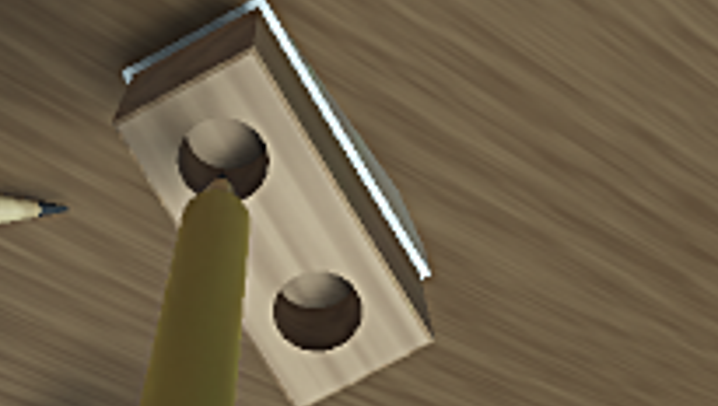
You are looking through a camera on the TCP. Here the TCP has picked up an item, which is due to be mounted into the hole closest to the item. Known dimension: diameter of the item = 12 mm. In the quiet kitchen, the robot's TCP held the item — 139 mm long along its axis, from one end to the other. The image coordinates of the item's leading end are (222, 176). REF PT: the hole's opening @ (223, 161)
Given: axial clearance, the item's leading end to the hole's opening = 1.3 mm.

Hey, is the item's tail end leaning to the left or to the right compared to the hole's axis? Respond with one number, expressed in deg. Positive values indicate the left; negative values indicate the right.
0
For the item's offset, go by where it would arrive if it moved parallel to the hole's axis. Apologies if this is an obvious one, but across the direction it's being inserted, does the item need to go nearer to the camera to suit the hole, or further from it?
nearer
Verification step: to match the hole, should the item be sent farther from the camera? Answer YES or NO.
NO
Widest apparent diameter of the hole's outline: 92 px
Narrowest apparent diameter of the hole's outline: 86 px
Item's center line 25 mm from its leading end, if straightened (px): (216, 218)
